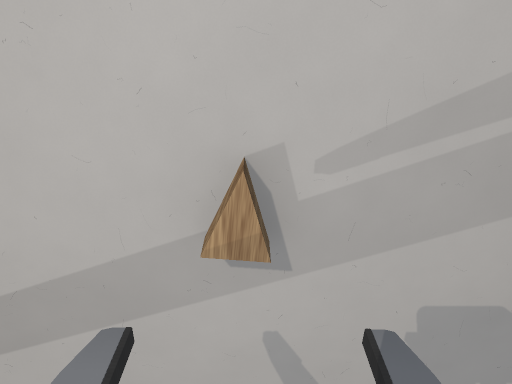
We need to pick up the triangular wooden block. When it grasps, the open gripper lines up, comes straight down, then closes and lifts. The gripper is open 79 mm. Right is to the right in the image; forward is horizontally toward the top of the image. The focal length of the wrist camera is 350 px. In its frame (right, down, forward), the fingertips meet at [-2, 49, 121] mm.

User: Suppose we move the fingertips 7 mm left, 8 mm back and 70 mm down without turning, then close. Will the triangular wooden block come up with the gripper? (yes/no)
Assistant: yes

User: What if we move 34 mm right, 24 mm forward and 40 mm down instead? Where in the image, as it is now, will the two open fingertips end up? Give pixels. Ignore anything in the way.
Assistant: [235, 215] and [422, 217]

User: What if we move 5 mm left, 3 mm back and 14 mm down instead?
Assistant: [132, 310] and [338, 311]

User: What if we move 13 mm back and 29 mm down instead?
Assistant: [158, 303] and [340, 305]

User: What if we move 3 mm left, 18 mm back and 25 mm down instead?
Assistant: [151, 317] and [334, 319]

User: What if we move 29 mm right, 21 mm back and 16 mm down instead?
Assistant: [224, 339] and [415, 341]

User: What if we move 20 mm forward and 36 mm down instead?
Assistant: [153, 229] and [344, 231]
